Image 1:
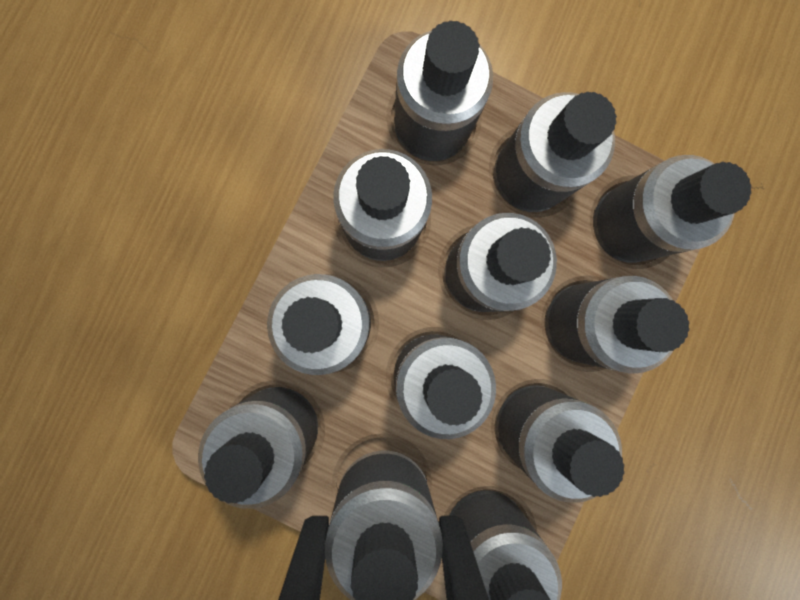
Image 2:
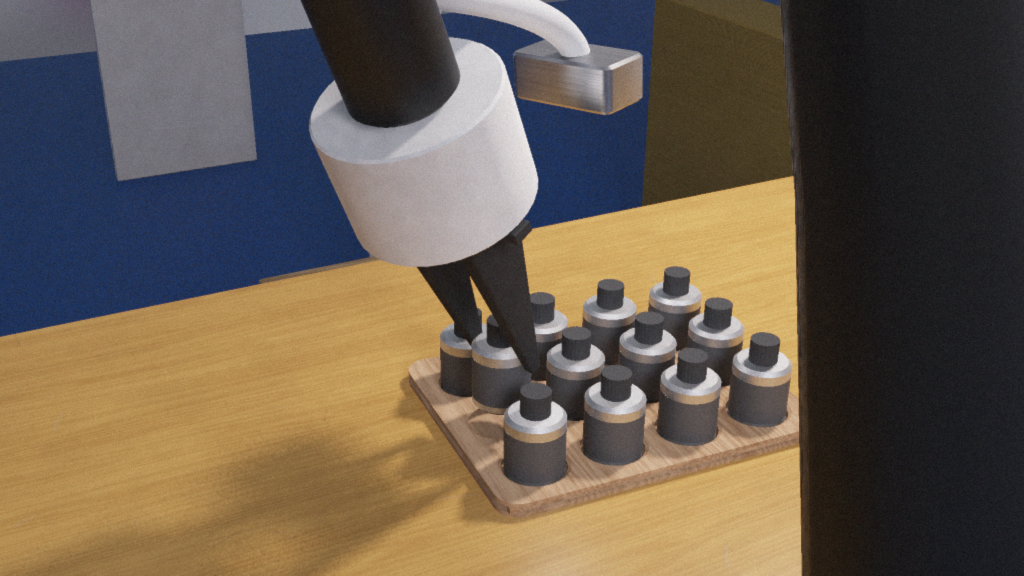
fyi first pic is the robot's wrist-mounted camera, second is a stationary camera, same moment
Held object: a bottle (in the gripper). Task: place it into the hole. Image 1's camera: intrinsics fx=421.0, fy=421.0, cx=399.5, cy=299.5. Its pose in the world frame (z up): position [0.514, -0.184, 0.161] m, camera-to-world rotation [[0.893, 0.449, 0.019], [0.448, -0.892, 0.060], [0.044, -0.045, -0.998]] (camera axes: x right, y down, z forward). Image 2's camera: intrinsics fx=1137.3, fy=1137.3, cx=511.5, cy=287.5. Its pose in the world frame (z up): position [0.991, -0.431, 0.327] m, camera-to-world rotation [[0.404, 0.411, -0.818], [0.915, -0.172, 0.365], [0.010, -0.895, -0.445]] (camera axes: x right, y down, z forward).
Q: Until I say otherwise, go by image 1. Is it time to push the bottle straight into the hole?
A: Yes. It's lined up and straight, so push it straight in.
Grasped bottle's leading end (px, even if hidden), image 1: (383, 494)
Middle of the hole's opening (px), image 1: (382, 484)
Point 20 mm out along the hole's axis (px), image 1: (382, 509)
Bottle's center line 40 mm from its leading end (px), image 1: (384, 564)
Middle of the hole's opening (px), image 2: (499, 419)
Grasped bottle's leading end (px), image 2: (501, 401)
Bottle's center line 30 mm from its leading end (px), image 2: (501, 349)
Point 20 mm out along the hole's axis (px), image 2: (499, 386)
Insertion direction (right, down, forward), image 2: [-0.01, 0.90, 0.45]
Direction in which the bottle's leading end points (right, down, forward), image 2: [-0.01, 0.90, 0.45]
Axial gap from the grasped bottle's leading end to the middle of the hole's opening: 11 mm
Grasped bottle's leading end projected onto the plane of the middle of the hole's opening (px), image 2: (501, 419)
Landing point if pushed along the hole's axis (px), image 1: (383, 481)
